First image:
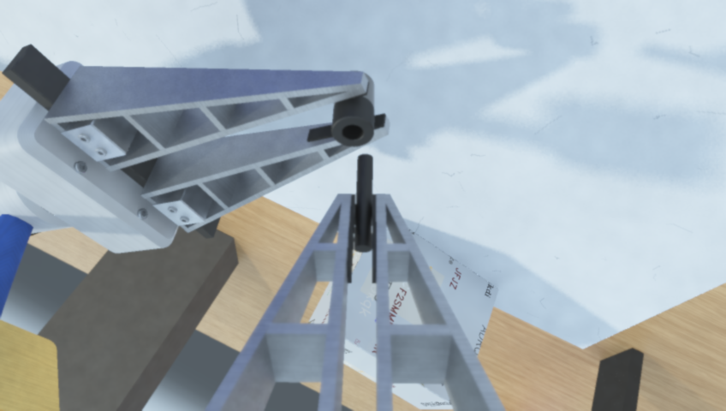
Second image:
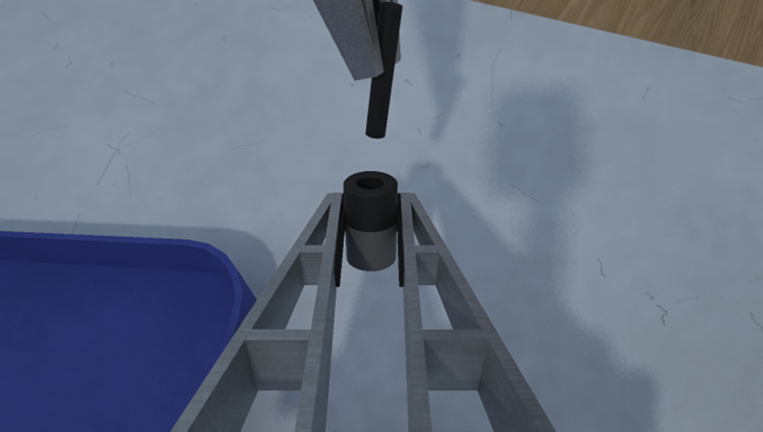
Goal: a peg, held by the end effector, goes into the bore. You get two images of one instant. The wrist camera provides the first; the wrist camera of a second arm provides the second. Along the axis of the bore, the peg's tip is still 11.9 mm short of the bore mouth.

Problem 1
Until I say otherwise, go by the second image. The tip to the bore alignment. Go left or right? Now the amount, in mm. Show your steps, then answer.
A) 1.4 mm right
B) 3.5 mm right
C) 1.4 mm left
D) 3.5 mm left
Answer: Tip at (375,134), bore at (370,182)
Gap along the axis ≈ 11.9 mm
Pushed straight in, it lands at (375,175)
Its miss has a component of 5.3 px right
Scale that way ≈ 3.73 px/mm
Offset = 5.3 / 3.73 = 1.4 mm
Final answer: C

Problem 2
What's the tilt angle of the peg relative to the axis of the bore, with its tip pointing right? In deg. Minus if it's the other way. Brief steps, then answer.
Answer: Tip at (375,134)
30 mm back along its center line: (390,14)
If it were straight, that would be at (374,11)
The difference has a component of 15.4 px right
At about 4.38 px/mm, that's 15.4 / 4.38 = 3.5 mm
Its rear end leans asin(3.5 / 30) = 7° that way, so its tip points left
Final answer: -7

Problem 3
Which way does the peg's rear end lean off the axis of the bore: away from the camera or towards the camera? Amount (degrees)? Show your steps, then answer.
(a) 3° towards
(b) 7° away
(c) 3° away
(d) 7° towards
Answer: If it were straight, the peg would be seen about 68° from end-on
It's seen about 65° from end-on
Its rear end leans 68 - 65 = 3° towards the camera, so its tip points away from the camera
Final answer: a

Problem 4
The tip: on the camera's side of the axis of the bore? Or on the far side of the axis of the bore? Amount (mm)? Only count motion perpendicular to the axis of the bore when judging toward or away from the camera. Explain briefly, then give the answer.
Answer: The second image: tip at (375,134), bore at (370,182)
The first image: tip at (365,158), bore at (352,133)
Let g be the gap along the axis, d the offset away from the second image's camera, and s the offset to the right in the second image
s ≈ 1.4 mm
In the second image it looks 12.5 mm out along the axis: 0.89 g + 0.46 d = 12.5
In the first image it looks 4.4 mm across the axis (right is positive): 0.89 d + 0.46 s = 4.4
Solving: g = 11.9 mm, d = 4.2 mm
Final answer: far side, 4.2 mm
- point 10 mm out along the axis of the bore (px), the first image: (351,154)
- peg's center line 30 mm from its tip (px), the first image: (362,242)
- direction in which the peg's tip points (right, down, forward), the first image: [0.03, -0.87, 0.49]
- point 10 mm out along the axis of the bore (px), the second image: (369,147)
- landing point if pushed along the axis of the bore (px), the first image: (365,132)
